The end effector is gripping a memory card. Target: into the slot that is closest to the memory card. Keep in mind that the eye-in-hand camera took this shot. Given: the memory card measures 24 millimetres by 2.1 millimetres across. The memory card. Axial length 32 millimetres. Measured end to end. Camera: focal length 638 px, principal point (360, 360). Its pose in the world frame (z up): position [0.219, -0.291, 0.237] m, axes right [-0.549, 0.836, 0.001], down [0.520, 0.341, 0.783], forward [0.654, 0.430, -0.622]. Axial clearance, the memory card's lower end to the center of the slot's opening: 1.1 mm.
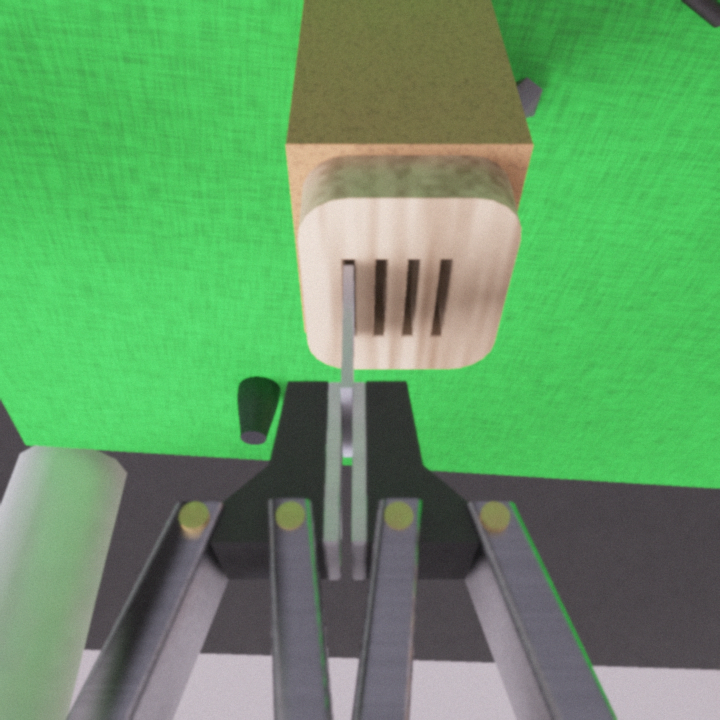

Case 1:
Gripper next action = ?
It's lined up and straight, so guide it straight in.
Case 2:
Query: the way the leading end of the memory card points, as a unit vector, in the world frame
[0.00, 0.00, -1.00]
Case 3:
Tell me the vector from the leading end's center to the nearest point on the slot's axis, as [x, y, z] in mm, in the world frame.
[0.0, 0.0, 0.0]
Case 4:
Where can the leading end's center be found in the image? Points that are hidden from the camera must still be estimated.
(349, 304)
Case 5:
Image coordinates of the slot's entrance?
(349, 300)
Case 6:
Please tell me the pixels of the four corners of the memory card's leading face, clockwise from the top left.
(343, 264), (353, 264), (354, 339), (345, 339)
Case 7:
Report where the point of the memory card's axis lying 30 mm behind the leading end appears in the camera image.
(347, 417)
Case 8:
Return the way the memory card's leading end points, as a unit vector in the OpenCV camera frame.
[0.00, -0.78, 0.62]
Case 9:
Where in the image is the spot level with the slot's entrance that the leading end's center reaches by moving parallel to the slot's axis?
(349, 300)
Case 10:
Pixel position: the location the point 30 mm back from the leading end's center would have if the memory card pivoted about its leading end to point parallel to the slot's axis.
(347, 417)
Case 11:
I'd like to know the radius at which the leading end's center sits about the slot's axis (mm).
0.0 mm
